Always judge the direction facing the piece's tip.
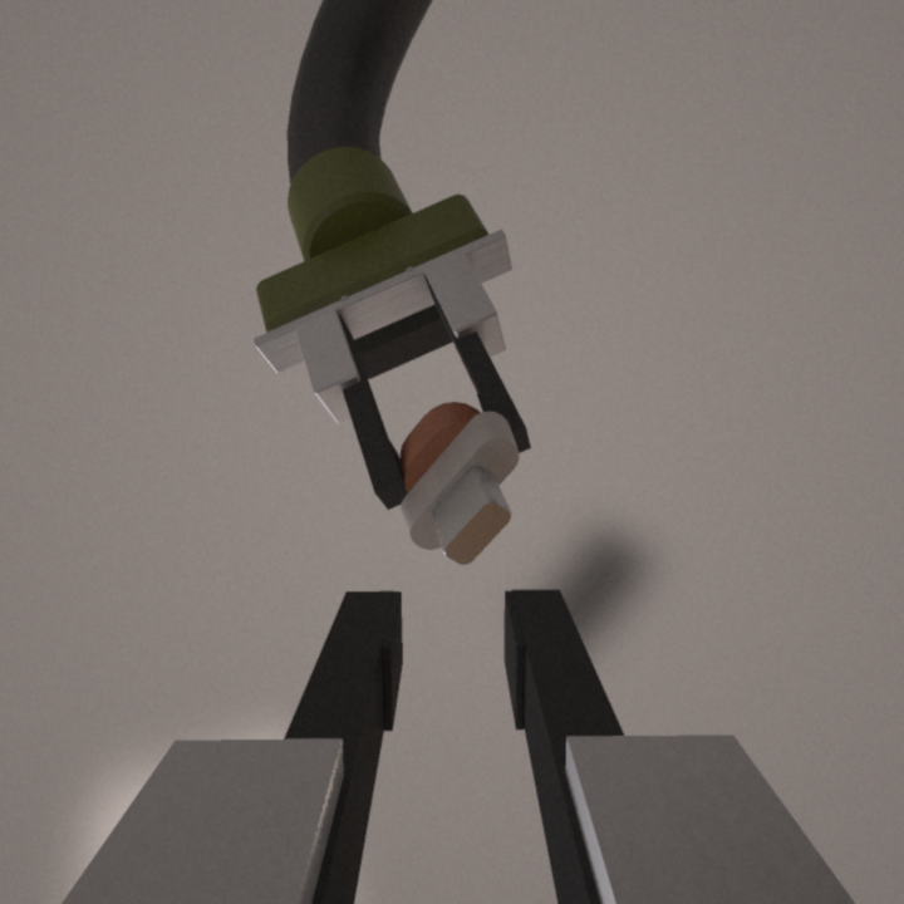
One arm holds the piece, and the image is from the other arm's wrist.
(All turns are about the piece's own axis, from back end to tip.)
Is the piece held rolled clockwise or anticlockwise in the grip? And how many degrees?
anticlockwise, 29°
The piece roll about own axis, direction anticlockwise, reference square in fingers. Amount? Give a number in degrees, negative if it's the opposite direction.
29
